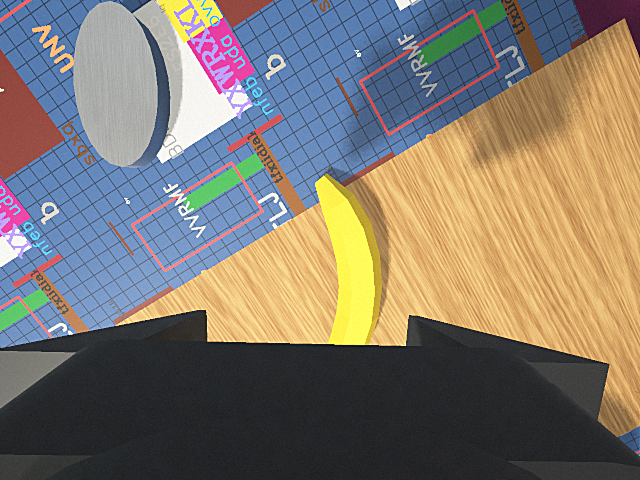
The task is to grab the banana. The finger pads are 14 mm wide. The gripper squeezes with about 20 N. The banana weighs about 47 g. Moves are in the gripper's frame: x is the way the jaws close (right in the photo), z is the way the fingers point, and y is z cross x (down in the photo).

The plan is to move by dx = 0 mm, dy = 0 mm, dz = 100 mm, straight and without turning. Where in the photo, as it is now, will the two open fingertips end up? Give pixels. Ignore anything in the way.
(256, 259) and (363, 262)

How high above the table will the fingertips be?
1 mm

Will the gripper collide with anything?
Yes.
